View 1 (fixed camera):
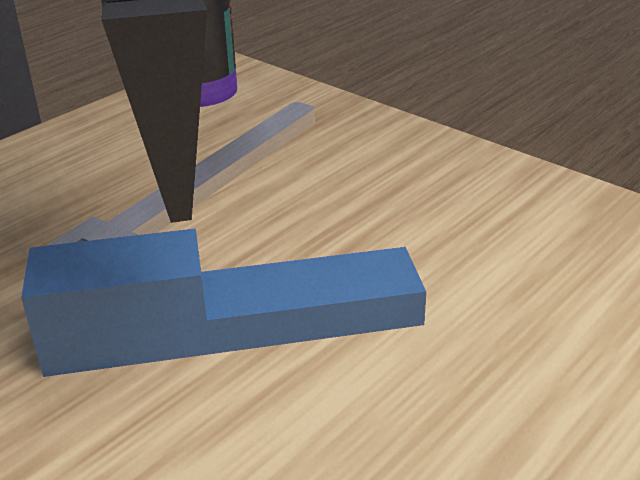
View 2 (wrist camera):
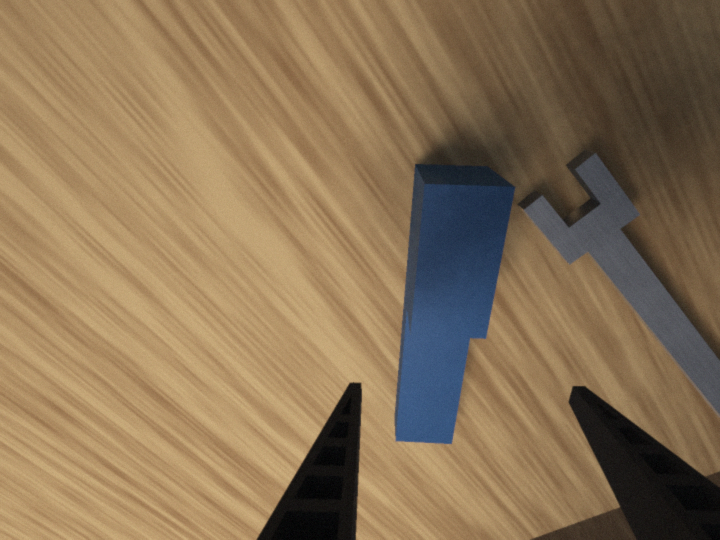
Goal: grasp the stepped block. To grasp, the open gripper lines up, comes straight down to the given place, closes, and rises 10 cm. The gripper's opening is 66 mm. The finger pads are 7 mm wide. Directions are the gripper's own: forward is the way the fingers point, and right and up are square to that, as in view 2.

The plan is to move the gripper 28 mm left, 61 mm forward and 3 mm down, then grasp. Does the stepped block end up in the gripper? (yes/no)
no

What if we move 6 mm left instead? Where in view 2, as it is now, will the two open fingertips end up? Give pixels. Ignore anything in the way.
(343, 390) and (551, 393)

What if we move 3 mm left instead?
(353, 390) and (561, 393)

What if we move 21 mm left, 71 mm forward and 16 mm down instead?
(326, 315) and (457, 316)

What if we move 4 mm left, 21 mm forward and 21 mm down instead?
(354, 394) and (523, 397)

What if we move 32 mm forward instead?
(364, 333) and (534, 335)

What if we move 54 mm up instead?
(359, 233) and (614, 233)

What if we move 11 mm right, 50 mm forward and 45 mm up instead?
(393, 210) and (567, 210)
